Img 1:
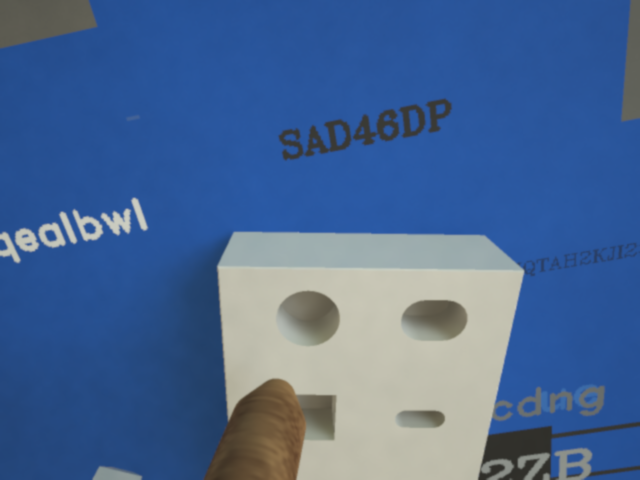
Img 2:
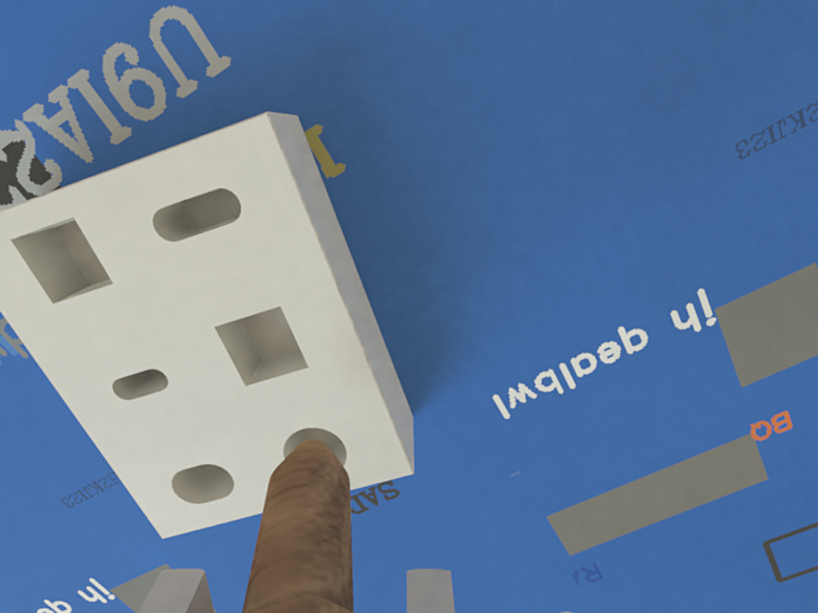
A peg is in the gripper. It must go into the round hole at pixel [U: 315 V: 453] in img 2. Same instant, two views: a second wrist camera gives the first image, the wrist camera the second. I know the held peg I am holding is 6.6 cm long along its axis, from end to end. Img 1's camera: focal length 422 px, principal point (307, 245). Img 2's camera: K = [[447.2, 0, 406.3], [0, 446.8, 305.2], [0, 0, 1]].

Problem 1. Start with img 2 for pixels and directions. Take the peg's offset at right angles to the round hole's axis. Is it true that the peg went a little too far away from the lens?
No

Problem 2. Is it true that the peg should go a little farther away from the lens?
Yes

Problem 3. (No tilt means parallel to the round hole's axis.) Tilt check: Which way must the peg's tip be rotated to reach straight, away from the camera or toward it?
The tip must be rotated 3° toward the camera.

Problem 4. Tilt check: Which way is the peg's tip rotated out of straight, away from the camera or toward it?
The tip is rotated 3° away from the camera.

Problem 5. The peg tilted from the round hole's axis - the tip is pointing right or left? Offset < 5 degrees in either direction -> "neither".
left
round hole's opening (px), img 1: (308, 319)
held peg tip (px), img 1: (277, 392)
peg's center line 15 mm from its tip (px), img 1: (264, 437)
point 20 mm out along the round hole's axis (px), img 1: (308, 364)
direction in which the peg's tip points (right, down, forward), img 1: [0.13, -0.33, 0.93]
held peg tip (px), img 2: (312, 454)
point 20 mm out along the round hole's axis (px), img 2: (299, 510)
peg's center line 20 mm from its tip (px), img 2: (306, 522)
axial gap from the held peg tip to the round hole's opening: 16.3 mm
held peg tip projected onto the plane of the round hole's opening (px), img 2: (324, 413)
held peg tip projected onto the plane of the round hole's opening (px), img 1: (281, 354)

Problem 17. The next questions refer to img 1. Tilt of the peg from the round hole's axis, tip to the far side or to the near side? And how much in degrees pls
2 degrees to the far side

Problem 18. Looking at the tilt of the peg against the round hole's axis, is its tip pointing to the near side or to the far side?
far side

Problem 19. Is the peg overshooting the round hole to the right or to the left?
left
